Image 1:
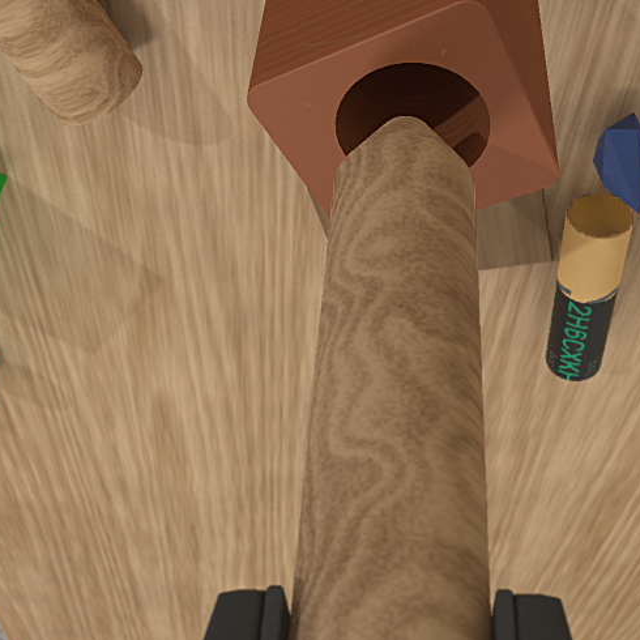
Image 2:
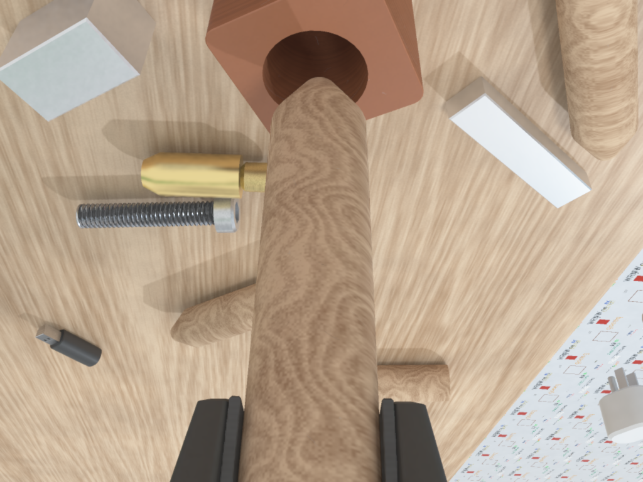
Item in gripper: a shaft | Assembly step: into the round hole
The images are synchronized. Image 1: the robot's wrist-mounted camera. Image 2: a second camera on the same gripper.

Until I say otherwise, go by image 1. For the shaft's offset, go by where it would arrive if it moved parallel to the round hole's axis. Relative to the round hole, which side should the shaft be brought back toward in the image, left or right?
Right
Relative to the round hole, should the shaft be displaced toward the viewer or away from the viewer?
Away from the viewer
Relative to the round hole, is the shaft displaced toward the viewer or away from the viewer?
Toward the viewer
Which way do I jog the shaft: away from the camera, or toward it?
away
